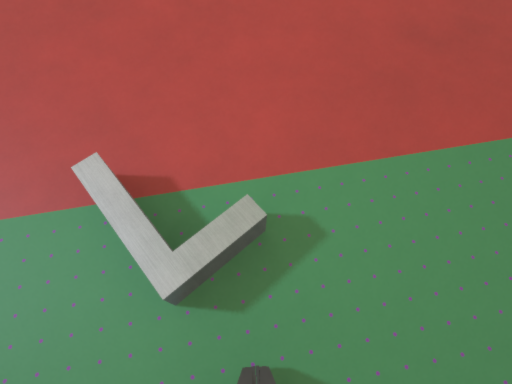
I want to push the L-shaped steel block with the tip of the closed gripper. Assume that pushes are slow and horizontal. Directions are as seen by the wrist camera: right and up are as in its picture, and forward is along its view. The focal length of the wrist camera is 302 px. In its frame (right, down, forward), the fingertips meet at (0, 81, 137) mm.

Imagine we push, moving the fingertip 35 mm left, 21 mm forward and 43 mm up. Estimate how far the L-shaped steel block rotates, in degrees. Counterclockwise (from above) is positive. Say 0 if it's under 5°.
0

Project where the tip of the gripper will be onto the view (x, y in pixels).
(188, 265)

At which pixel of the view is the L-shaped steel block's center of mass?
(164, 230)

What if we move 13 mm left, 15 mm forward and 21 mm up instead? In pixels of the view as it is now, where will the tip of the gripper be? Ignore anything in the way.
(230, 311)

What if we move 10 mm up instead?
(255, 349)

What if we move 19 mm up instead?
(255, 328)
